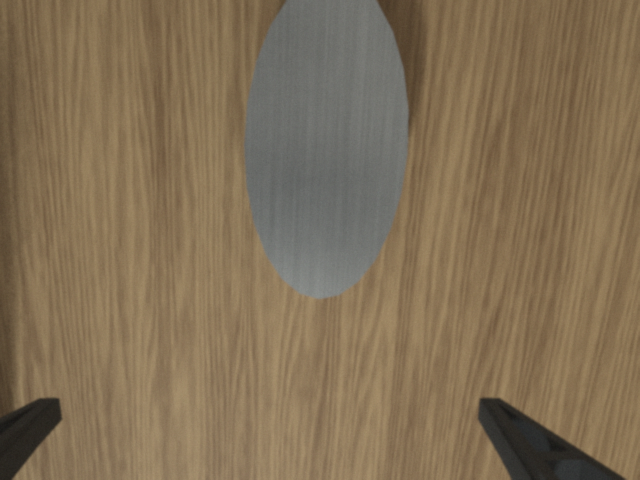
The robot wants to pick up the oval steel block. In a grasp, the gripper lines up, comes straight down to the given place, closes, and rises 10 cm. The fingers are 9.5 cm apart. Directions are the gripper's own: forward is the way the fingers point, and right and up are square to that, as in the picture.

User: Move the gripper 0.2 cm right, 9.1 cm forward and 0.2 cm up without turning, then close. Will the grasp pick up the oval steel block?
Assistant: No

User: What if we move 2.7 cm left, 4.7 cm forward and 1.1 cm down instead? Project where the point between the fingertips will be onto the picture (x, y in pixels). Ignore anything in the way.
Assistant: (205, 355)

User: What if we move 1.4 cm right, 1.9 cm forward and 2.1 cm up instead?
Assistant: (331, 293)

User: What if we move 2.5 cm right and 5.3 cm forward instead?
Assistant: (359, 317)
